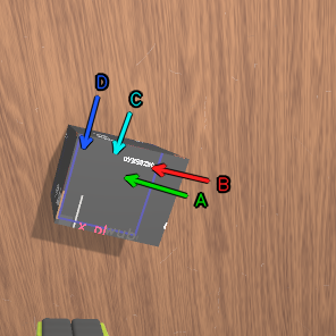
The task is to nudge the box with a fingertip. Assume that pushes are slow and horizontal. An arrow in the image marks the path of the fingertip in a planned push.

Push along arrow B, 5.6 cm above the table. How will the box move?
It slides, and turns counterclockwise by about 15° (seen from above).
